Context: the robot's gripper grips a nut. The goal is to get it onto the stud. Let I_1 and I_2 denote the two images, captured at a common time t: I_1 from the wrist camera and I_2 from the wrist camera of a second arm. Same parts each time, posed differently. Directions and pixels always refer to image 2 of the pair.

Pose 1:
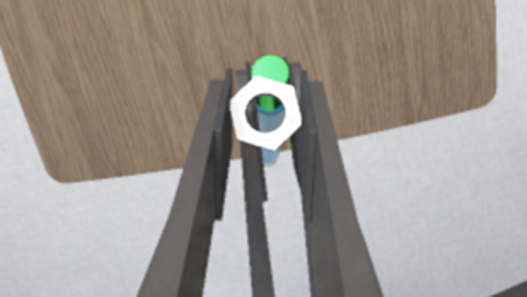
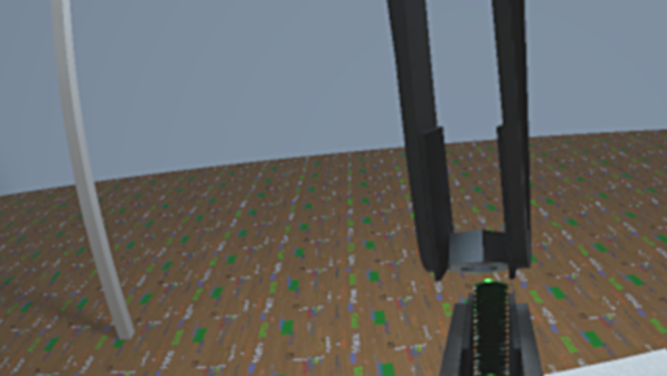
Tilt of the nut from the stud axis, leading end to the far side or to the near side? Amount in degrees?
Far side, 7 deg
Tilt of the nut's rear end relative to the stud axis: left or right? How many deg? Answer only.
Left, 2 deg
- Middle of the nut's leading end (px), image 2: (479, 268)
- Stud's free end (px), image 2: (491, 284)
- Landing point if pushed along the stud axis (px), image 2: (479, 273)

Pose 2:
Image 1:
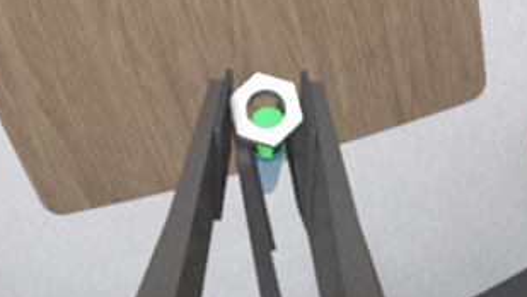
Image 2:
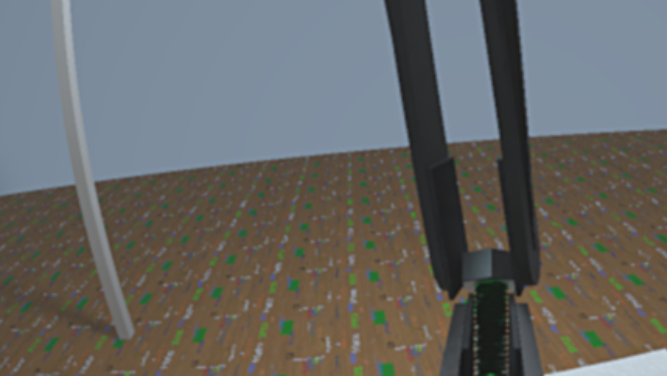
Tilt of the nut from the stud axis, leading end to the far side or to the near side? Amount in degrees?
0 deg
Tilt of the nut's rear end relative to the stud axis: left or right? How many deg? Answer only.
0 deg
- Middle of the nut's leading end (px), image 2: (491, 286)
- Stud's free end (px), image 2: (491, 284)
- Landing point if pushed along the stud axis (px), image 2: (491, 286)
